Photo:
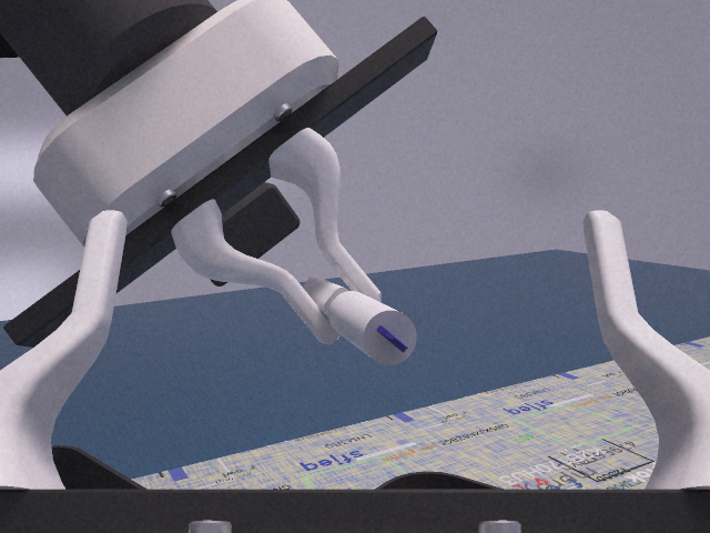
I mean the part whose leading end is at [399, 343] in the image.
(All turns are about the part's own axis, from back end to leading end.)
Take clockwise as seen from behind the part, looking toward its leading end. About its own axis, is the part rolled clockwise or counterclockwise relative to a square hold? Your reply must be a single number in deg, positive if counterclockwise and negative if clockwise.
-12.8
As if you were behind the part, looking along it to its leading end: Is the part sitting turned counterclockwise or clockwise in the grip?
Clockwise
